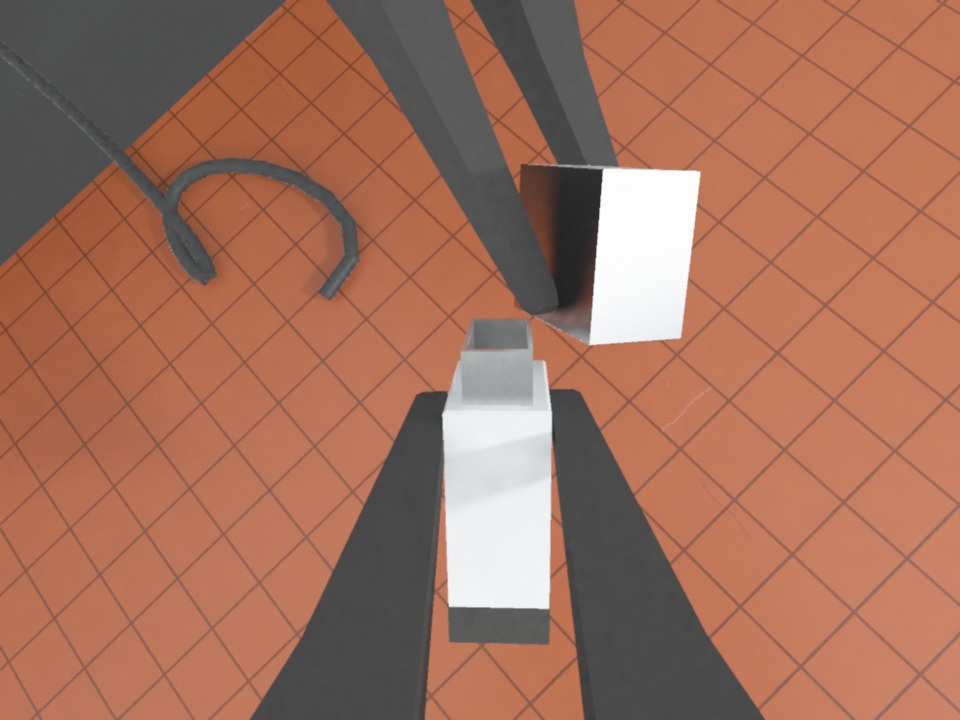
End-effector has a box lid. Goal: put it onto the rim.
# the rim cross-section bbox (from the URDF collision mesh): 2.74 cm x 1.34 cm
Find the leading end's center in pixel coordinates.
(590, 322)
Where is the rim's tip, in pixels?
(499, 333)
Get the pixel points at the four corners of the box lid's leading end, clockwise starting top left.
(513, 307), (591, 303), (680, 339), (589, 346)
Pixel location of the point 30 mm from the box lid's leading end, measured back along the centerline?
(602, 169)
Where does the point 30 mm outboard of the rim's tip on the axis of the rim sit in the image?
(497, 181)
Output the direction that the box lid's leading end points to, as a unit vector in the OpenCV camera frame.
[-0.03, 0.96, 0.28]
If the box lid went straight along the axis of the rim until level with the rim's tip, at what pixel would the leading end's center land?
(590, 331)
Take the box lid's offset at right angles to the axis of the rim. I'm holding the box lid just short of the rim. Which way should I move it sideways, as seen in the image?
Left.
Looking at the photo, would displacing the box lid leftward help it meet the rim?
Yes
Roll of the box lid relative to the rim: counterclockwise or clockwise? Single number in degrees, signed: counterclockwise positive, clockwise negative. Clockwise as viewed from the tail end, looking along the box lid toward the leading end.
24
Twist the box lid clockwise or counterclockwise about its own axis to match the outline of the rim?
Clockwise
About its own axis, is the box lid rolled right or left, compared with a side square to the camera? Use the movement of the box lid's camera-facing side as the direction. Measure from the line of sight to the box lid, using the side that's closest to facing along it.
Right
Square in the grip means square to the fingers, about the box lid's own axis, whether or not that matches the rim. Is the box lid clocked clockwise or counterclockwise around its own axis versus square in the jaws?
Clockwise
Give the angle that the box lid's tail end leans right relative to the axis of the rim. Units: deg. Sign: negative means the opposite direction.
3
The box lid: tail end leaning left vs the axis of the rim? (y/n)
No
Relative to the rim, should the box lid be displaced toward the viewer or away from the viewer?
Toward the viewer
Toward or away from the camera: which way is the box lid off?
Away from the camera
